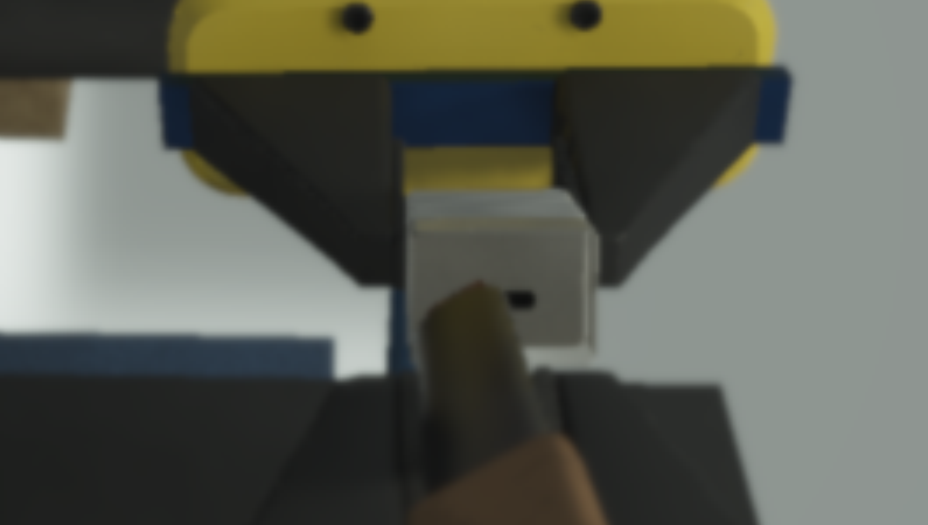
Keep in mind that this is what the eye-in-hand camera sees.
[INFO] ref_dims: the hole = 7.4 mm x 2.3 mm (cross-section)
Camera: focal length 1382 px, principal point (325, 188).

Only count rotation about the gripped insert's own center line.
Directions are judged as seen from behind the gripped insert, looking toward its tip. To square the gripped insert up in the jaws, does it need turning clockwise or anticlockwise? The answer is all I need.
clockwise

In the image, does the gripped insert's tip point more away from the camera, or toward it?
away

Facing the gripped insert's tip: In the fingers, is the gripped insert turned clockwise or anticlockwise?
clockwise

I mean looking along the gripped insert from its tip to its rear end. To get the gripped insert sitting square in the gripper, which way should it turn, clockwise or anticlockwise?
anticlockwise

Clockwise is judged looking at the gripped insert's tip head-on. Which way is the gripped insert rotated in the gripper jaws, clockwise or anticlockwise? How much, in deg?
31 degrees clockwise
